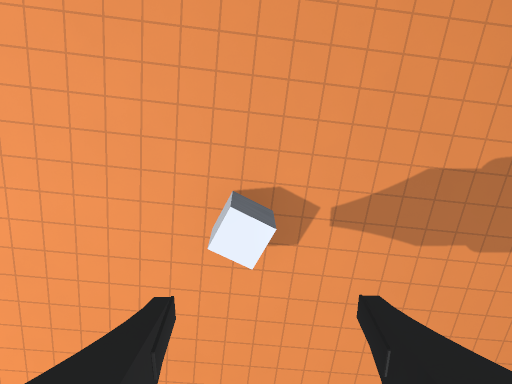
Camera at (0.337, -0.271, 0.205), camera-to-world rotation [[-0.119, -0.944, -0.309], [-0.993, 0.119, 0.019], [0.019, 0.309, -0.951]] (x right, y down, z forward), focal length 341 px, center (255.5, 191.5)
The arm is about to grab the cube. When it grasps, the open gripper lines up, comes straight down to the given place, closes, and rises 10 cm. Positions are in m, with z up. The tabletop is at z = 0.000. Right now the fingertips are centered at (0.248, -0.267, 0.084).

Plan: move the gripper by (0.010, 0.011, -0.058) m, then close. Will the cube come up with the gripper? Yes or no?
Yes

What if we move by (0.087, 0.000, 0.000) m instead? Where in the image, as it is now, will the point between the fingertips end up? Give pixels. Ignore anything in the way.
(238, 90)

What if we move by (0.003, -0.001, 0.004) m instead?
(269, 306)

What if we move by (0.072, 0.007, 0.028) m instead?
(217, 151)

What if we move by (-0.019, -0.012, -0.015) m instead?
(294, 317)

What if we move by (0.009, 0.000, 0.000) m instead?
(264, 287)

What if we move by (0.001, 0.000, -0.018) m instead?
(264, 281)

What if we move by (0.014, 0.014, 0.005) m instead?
(227, 288)

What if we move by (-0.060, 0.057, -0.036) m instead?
(176, 365)
